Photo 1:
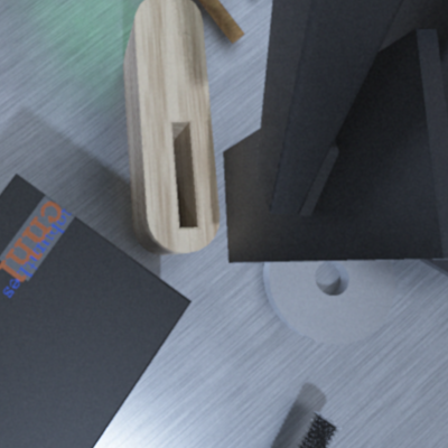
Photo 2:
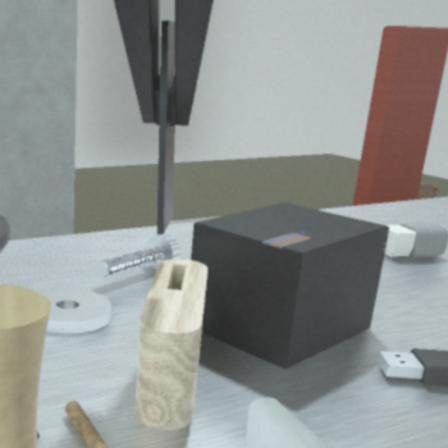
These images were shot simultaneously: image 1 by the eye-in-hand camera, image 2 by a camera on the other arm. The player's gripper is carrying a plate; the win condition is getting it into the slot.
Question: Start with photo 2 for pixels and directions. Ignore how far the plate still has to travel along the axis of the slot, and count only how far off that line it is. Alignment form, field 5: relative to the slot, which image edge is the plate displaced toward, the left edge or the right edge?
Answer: Left edge

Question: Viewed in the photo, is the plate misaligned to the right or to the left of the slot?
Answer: Left

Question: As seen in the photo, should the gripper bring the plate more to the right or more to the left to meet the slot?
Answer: It should bring it more to the right.

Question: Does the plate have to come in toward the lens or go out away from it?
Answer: in

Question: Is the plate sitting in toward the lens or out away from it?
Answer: out

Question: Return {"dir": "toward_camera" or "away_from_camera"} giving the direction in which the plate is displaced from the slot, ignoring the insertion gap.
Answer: {"dir": "away_from_camera"}

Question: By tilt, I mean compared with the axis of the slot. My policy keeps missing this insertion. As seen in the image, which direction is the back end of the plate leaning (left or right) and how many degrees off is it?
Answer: Left, 2 degrees
